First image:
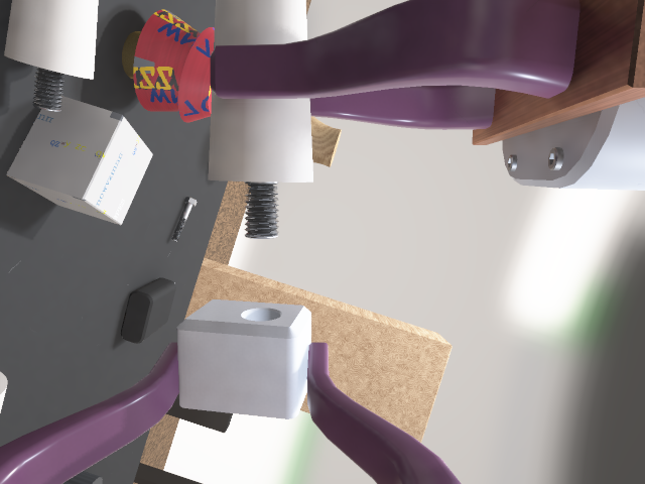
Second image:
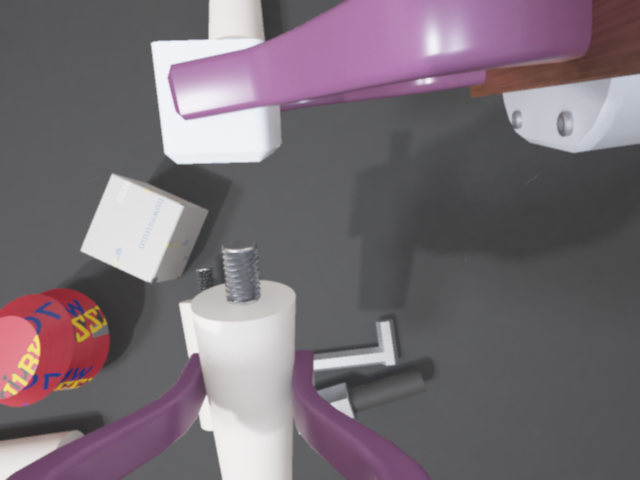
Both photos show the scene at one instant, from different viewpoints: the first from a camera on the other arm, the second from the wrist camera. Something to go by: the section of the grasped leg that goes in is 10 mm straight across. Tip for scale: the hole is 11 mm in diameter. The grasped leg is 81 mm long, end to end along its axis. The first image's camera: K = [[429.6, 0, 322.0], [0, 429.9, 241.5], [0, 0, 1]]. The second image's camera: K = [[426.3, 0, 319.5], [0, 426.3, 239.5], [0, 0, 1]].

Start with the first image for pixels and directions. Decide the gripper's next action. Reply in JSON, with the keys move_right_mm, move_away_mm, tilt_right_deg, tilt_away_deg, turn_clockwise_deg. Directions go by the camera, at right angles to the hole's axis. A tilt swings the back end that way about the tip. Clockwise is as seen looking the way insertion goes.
{"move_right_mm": 0.0, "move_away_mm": 0.0, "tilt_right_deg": 0, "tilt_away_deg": 0, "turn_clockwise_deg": 0}
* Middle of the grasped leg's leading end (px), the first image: (261, 236)
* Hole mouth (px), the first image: (261, 314)
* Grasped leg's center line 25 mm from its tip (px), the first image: (261, 147)
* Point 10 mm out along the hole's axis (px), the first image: (261, 281)
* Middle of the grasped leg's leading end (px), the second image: (239, 244)
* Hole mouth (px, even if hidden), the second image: (232, 158)
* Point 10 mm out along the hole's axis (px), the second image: (235, 196)
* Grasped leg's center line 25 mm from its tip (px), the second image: (246, 327)
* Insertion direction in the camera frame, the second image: [-0.03, -0.96, -0.27]
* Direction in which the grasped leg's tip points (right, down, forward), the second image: [-0.03, -0.96, -0.27]
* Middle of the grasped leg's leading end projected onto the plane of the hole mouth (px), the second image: (232, 158)
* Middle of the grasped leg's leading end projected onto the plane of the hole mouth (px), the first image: (261, 314)
